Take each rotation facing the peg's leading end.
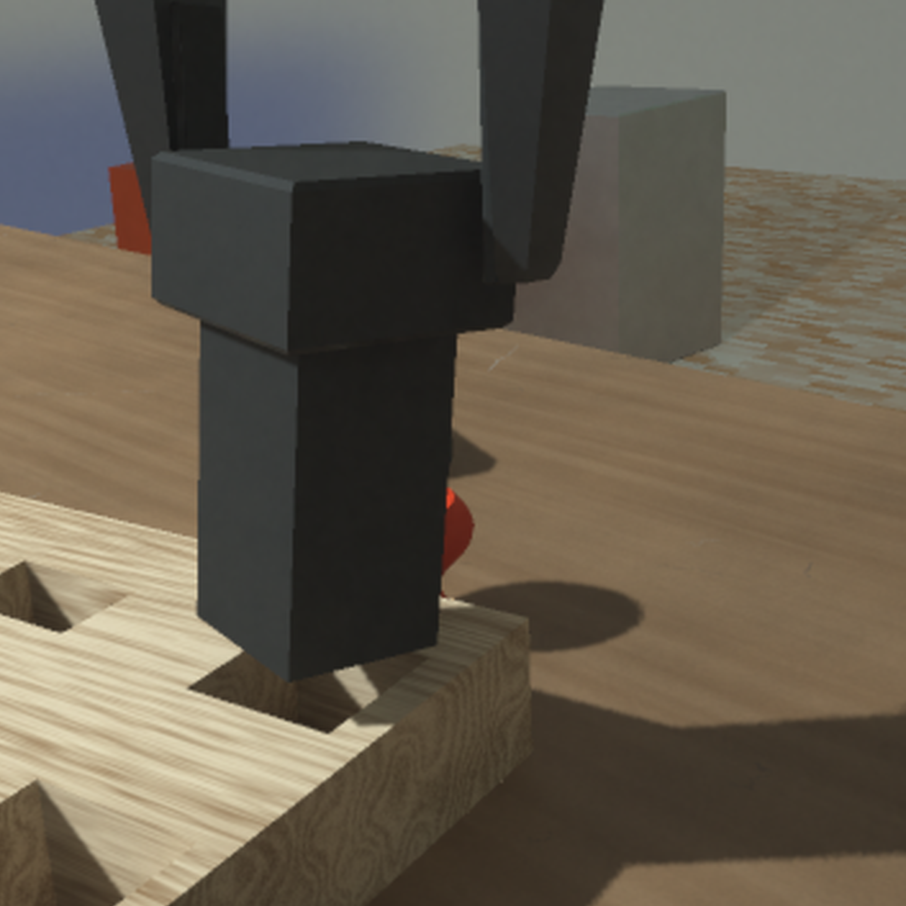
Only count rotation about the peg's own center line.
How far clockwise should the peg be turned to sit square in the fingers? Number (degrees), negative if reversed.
+26
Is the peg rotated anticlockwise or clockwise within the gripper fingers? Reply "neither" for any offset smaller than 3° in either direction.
Anticlockwise
